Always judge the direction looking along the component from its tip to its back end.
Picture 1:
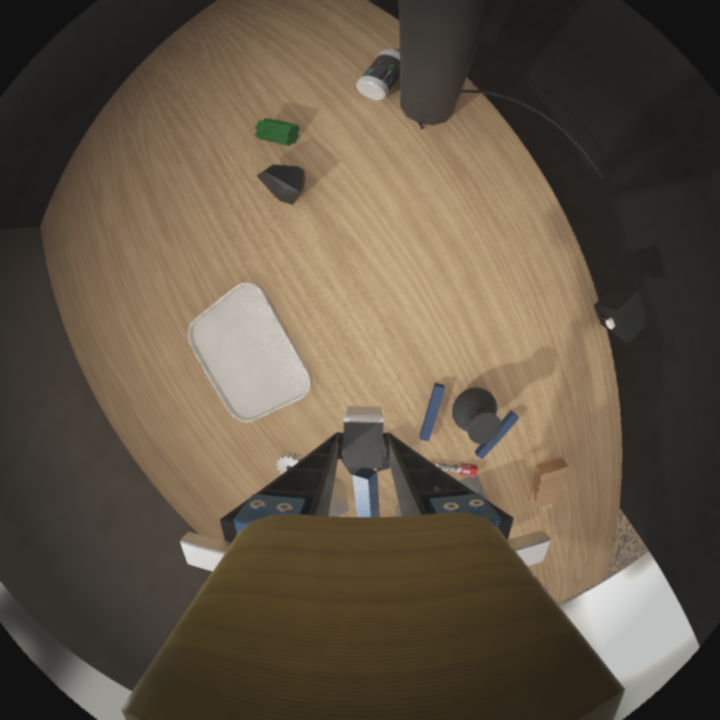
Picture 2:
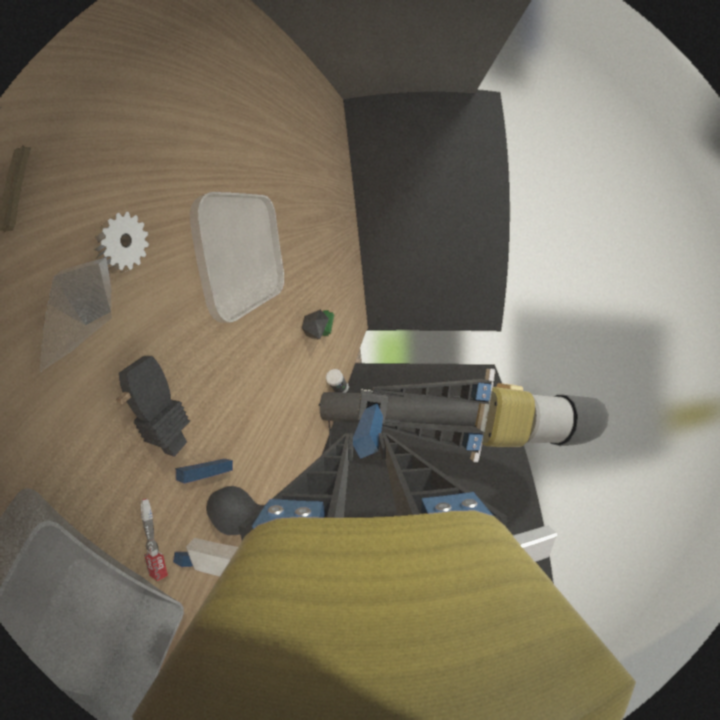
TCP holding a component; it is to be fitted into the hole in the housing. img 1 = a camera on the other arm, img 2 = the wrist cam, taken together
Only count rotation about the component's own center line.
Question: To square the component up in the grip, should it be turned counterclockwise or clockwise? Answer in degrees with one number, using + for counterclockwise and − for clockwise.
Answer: 26
